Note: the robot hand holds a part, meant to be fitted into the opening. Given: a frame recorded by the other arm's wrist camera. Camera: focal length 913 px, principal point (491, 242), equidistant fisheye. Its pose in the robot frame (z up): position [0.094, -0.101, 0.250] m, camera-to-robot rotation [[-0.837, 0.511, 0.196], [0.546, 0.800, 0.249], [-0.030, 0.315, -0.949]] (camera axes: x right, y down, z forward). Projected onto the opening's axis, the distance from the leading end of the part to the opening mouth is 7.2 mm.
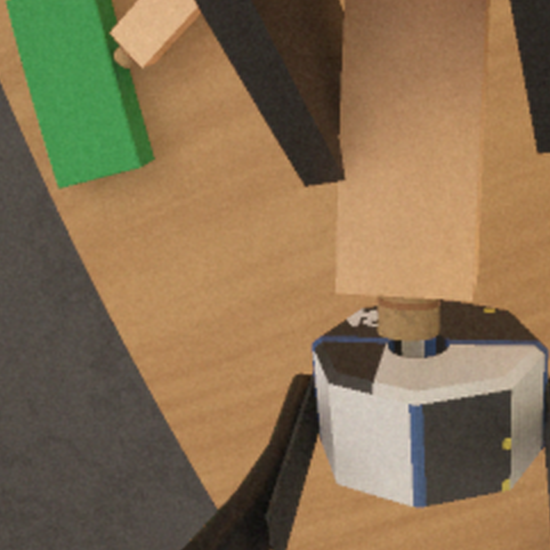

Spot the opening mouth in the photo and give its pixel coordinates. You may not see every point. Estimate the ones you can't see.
(418, 345)
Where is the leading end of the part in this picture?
(408, 333)
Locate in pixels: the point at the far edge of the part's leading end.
(407, 325)
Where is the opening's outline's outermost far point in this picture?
(417, 332)
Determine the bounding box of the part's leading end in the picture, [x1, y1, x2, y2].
[377, 325, 438, 341]
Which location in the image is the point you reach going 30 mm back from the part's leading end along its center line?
(417, 70)
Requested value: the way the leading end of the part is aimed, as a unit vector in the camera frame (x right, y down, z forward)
[-0.05, 0.99, 0.16]
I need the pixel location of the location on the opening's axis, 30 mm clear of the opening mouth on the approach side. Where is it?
(412, 117)
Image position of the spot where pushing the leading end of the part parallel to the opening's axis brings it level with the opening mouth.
(410, 388)
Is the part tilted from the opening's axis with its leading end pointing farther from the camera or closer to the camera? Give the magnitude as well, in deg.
closer, 9 deg
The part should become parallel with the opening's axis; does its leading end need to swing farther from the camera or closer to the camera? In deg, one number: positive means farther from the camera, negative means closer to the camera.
9
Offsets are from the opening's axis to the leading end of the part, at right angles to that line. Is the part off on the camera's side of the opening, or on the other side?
the camera's side
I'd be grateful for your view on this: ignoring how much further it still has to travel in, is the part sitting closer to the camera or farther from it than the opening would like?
closer
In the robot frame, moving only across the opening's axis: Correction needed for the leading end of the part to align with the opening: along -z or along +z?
-z
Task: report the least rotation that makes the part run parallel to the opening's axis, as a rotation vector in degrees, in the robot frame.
[-8, 5, 2]
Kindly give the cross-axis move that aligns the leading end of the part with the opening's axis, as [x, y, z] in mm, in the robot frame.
[0.2, -0.2, -12.1]
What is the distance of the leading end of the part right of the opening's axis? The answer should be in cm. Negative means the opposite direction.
-0.12
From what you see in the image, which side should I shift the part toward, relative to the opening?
The right
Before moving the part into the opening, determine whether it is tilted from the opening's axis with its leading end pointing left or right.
left
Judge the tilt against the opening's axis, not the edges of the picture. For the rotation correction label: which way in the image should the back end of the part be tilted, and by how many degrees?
Left, 3°
